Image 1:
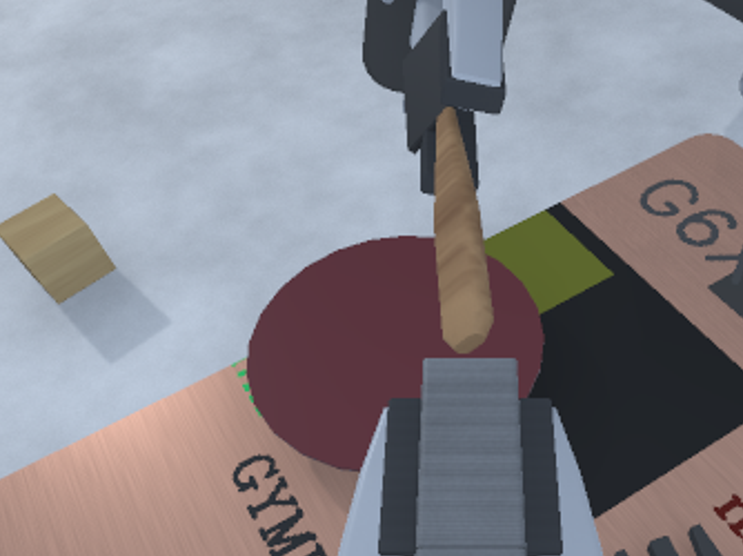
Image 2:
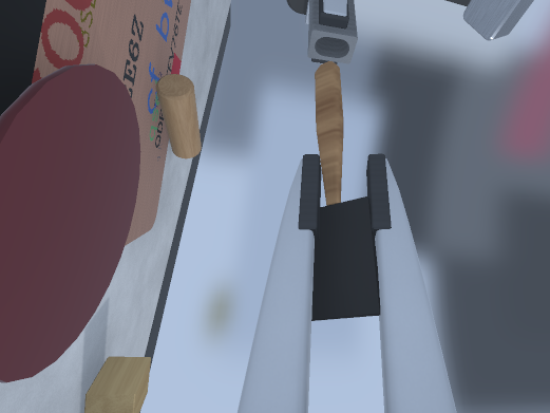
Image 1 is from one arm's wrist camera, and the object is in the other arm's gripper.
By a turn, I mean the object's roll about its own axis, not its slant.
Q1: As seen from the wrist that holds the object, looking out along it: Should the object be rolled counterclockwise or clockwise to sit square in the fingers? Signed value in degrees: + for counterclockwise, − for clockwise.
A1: -26.9
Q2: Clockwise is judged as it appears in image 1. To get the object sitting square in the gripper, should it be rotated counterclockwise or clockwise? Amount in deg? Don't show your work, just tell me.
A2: 26.9° counterclockwise
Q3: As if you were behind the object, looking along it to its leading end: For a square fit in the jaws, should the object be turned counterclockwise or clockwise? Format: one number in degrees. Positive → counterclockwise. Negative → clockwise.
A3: -26.9
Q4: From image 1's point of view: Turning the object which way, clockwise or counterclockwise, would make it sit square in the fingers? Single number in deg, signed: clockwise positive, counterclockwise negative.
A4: -26.9
